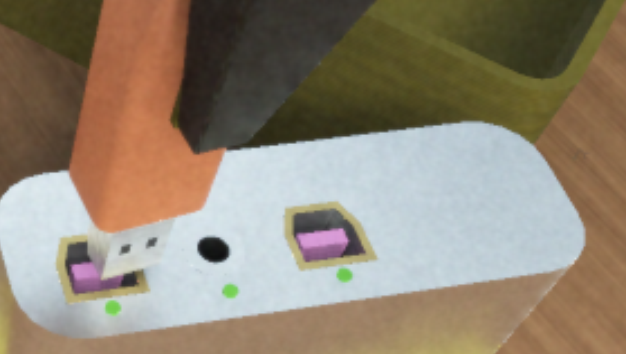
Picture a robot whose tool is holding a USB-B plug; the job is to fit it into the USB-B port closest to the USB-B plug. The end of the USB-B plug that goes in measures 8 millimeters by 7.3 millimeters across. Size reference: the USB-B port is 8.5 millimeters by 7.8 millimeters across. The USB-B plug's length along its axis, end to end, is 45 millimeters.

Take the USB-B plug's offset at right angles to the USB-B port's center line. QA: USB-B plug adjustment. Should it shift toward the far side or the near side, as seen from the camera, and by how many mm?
Near side, 1.8 mm
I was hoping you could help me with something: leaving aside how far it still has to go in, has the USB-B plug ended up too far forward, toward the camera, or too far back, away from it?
back
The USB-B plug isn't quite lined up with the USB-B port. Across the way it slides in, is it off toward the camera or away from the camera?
away
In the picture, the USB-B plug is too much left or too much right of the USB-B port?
Too much right
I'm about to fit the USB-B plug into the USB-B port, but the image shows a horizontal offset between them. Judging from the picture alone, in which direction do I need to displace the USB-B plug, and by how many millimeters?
Left, 1.9 mm.
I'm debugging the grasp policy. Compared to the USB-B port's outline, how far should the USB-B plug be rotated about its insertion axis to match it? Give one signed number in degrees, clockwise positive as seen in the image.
8.0°
